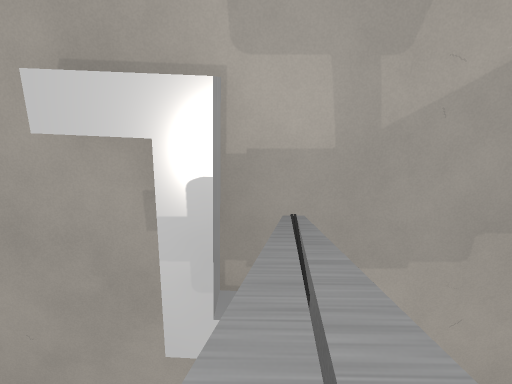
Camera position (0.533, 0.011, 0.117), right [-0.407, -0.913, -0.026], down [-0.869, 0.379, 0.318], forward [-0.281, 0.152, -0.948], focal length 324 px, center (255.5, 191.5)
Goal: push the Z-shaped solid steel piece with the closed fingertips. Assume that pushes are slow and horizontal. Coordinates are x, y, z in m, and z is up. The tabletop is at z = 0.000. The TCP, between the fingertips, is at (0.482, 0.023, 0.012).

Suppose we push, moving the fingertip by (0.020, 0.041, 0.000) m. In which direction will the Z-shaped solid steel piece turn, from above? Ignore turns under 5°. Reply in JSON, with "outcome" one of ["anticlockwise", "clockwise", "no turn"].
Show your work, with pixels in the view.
The push goes from (292, 235) to (165, 229).
In the view, it goes mostly left.
The center of mass is at (191, 226).
The push's line passes through the center of mass.
Pushing left, through the center of mass, slides it with almost no turn.
Answer: {"outcome": "no turn"}

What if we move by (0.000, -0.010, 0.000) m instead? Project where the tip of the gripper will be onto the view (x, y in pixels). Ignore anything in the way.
(319, 224)

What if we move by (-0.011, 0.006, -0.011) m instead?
(287, 250)

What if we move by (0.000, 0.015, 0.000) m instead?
(254, 249)

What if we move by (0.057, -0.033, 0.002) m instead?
(324, 32)
